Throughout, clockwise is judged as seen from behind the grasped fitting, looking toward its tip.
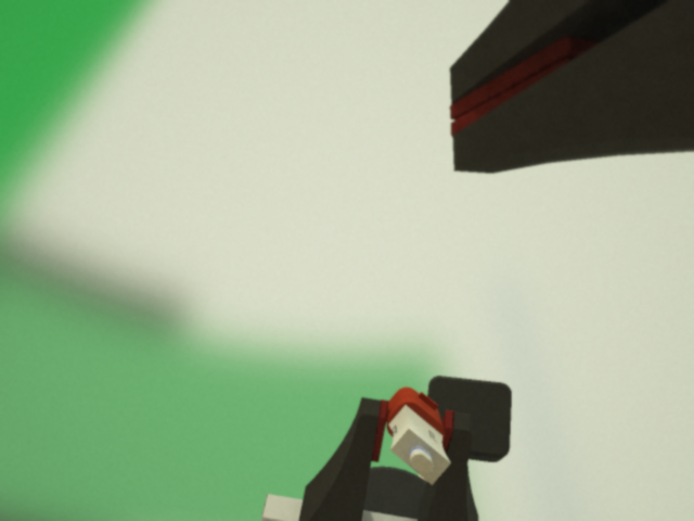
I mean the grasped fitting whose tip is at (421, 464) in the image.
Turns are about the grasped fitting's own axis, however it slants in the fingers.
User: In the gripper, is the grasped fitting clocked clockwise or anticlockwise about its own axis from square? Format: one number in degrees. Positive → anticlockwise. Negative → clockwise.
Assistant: +31.6

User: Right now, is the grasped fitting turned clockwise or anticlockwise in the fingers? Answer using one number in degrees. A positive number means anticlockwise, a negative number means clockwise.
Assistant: +31.6
